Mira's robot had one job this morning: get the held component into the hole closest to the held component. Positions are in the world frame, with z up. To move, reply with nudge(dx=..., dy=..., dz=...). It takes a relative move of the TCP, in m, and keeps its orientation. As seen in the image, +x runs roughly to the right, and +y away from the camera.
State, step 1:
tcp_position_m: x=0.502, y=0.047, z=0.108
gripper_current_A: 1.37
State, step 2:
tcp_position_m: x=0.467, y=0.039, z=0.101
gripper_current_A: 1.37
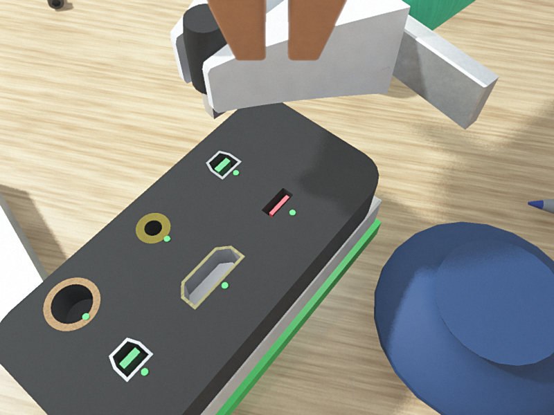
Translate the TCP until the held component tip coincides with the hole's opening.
nudge(dx=-0.001, dy=-0.001, dz=-0.030)
